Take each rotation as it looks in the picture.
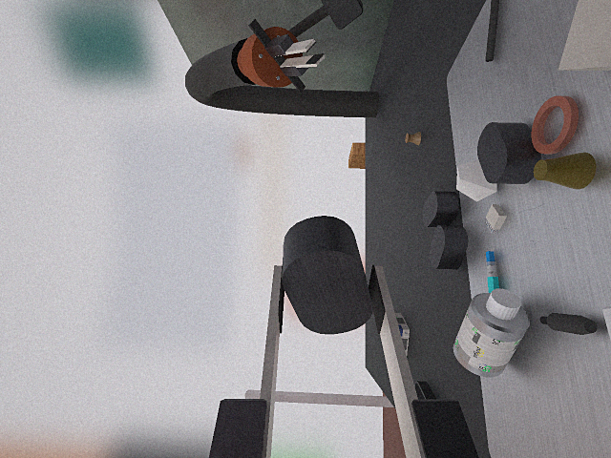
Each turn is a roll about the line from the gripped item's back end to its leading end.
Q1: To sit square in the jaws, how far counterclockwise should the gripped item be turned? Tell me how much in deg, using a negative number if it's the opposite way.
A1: -17.4
